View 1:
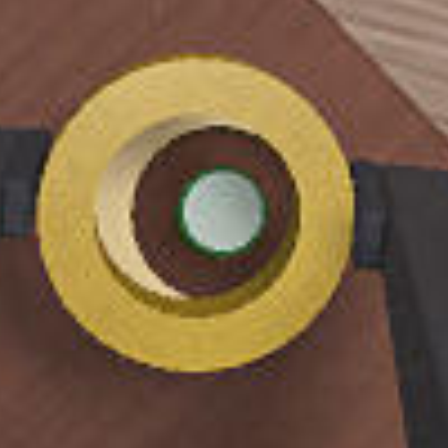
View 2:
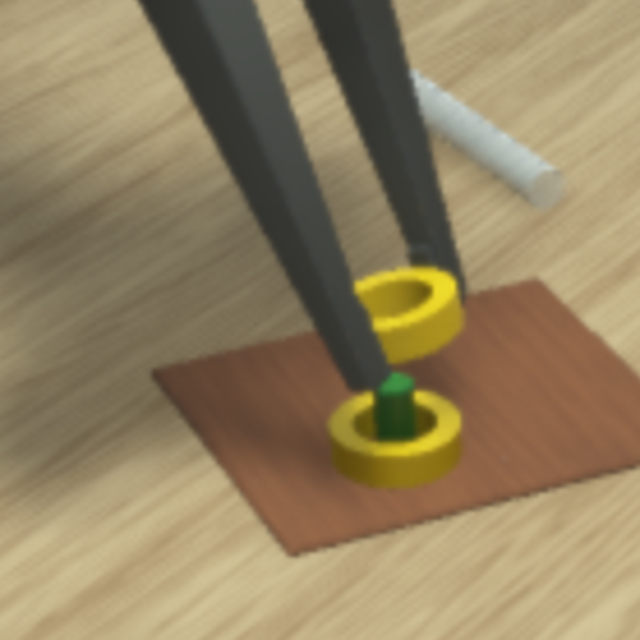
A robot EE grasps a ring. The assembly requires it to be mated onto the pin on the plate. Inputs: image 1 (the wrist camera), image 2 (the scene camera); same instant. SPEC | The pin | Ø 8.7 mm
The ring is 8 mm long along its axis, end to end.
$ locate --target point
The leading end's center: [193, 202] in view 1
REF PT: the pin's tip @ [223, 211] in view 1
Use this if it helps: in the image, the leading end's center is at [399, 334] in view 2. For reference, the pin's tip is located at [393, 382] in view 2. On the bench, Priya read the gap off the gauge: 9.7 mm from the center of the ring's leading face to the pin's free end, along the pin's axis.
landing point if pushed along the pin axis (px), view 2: [401, 375]
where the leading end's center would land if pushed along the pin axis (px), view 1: [191, 205]
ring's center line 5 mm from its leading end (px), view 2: [393, 312]
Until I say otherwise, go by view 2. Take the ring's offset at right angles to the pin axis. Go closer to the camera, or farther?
Closer.
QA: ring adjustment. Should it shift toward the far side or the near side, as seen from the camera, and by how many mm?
Near side, 2.7 mm
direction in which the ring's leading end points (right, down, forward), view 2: [0.22, 0.88, 0.41]
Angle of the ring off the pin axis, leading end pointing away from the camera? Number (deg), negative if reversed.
-3
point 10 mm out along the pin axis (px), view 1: [228, 207]
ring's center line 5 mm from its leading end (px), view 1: [196, 211]
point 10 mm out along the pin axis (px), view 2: [391, 339]
